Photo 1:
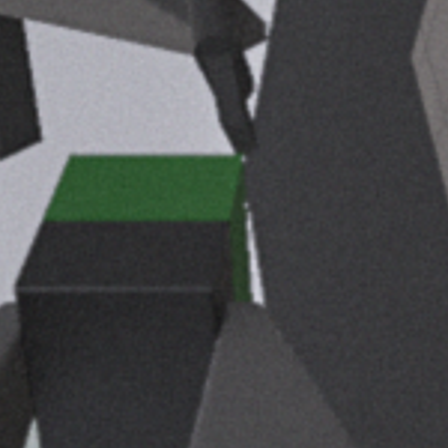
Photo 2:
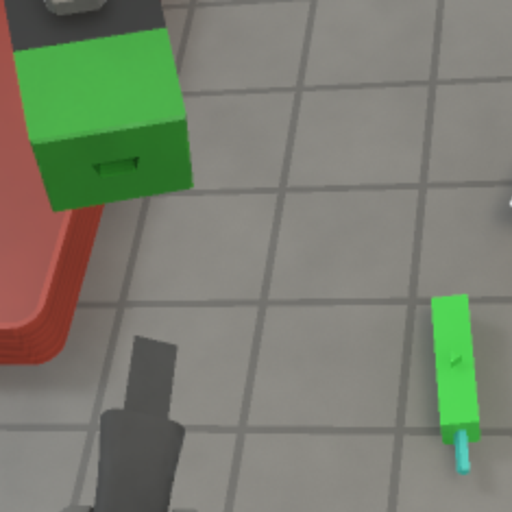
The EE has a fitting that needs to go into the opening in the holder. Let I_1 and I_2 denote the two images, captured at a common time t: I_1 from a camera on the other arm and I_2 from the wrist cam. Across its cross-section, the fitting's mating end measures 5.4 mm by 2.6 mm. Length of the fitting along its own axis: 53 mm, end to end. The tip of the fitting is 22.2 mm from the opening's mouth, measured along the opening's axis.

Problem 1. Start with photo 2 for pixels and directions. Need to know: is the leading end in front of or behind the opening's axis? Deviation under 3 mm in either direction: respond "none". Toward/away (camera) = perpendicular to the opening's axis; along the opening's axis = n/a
Behind
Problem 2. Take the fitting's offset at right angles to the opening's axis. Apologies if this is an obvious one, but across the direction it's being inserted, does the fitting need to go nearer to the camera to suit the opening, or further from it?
nearer
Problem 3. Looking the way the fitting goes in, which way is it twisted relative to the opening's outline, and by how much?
Clockwise, 18°
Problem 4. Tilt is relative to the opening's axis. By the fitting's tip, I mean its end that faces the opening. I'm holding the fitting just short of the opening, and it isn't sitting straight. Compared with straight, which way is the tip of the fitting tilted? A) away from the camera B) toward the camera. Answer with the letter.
A
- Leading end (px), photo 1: (240, 139)
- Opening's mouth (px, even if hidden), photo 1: (166, 242)
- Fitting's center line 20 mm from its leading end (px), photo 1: (214, 24)
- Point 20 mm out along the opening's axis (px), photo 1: (192, 148)
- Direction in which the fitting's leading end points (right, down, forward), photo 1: [0.22, 0.74, -0.64]
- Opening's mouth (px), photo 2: (116, 167)
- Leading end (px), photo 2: (154, 345)
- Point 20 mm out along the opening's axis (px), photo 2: (146, 312)
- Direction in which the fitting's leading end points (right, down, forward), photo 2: [0.04, -0.87, 0.49]
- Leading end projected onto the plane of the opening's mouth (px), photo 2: (121, 188)
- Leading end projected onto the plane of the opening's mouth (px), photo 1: (217, 243)
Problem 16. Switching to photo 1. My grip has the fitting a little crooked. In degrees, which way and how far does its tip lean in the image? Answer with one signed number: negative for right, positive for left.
-17°
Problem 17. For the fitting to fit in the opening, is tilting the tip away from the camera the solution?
No
